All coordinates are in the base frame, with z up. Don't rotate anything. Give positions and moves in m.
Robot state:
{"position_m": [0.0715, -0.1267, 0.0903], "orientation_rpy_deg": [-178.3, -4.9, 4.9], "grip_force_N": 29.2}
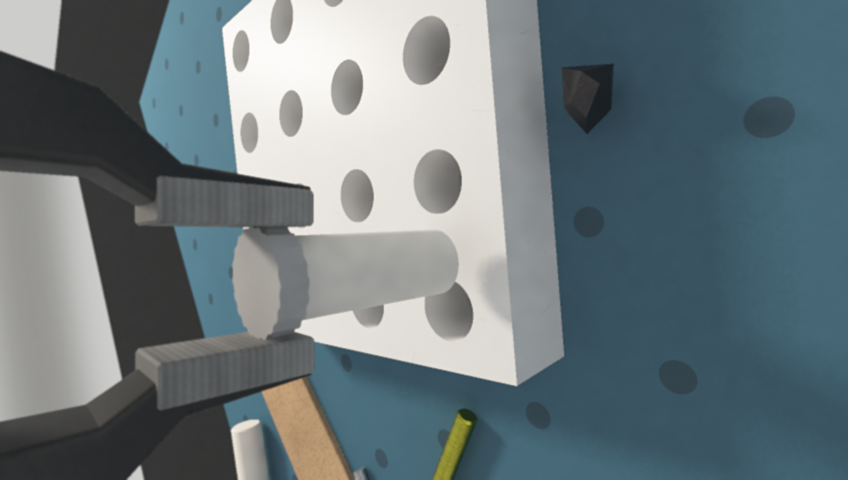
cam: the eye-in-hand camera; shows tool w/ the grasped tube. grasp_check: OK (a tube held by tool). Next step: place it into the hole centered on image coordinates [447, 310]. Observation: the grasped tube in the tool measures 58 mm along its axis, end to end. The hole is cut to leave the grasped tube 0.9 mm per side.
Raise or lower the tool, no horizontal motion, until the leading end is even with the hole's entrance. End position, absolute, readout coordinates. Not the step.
[0.0715, -0.1267, 0.0798]
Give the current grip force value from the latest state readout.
29.2 N
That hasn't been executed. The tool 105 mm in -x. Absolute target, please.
[-0.0335, -0.1267, 0.0903]
